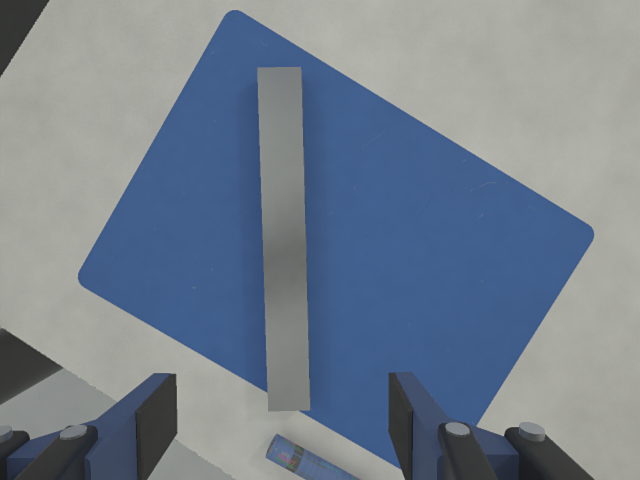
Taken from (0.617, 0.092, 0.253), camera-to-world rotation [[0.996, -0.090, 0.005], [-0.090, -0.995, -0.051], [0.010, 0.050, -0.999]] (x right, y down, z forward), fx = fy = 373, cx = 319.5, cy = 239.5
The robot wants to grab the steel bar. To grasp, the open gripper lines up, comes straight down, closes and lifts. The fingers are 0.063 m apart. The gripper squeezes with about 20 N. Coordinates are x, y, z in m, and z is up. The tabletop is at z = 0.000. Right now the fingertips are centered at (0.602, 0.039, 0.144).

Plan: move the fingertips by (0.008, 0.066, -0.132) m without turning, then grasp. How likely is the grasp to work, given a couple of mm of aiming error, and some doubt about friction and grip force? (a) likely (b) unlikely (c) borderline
c
